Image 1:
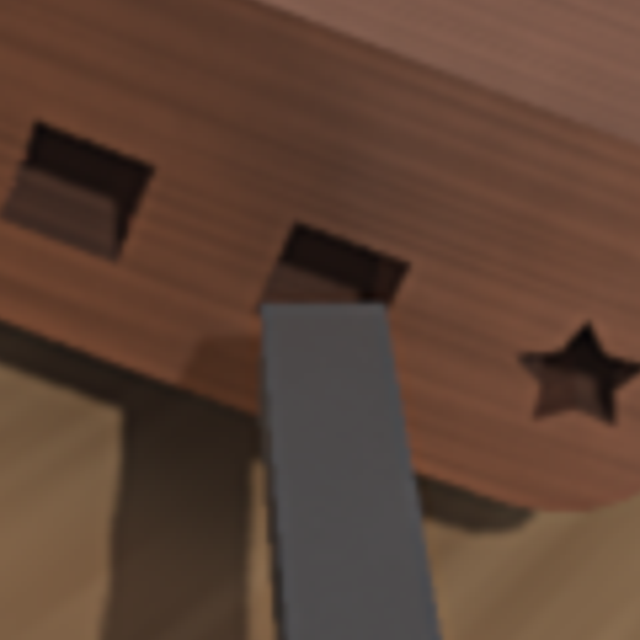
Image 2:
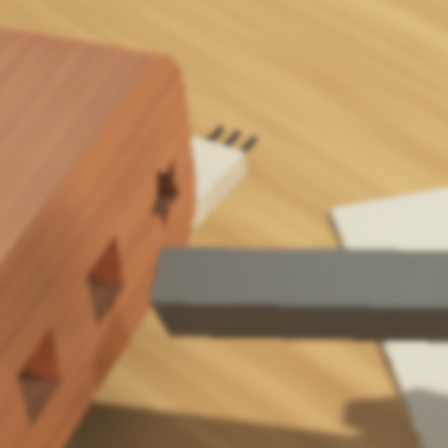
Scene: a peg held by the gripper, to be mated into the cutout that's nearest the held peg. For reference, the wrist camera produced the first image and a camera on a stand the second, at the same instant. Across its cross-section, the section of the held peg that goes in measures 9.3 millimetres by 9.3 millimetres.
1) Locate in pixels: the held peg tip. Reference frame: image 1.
(320, 353)
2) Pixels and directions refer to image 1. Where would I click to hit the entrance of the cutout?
(331, 288)
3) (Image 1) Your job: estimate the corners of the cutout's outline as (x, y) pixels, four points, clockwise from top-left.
(294, 219), (412, 263), (366, 355), (251, 313)
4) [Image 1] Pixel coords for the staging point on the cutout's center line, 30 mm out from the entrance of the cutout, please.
(290, 530)
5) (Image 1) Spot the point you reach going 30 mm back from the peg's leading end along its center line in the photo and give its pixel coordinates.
(348, 593)
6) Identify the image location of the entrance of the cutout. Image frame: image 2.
(106, 281)
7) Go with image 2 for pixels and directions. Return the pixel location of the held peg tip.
(163, 292)
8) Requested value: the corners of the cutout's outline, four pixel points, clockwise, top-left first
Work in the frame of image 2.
(115, 233), (124, 287), (96, 329), (86, 275)
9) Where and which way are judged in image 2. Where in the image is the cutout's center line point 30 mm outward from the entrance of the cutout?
(300, 321)
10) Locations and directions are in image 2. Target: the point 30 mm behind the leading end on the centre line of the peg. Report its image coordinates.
(365, 295)
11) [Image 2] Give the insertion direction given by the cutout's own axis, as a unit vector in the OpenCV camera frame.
[-0.95, -0.23, 0.22]
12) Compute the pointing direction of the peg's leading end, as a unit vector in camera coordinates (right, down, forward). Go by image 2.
[-0.97, -0.05, 0.23]
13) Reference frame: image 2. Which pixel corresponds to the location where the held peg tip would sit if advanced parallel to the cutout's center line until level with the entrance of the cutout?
(106, 280)
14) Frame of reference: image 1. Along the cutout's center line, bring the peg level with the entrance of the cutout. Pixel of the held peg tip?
(331, 287)
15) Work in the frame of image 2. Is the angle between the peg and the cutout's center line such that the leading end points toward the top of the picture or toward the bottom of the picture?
Down
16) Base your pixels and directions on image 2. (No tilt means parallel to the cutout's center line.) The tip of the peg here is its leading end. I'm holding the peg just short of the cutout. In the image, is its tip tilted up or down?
Down
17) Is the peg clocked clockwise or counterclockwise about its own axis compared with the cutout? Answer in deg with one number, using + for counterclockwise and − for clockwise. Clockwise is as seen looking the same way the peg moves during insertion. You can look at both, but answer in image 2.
18.9
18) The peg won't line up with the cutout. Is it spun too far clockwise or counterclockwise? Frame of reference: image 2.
It's spun 18.9° too far counterclockwise.
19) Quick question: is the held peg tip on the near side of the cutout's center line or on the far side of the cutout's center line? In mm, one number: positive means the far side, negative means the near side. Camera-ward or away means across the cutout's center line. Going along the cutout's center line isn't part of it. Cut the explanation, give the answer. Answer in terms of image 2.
-0.1
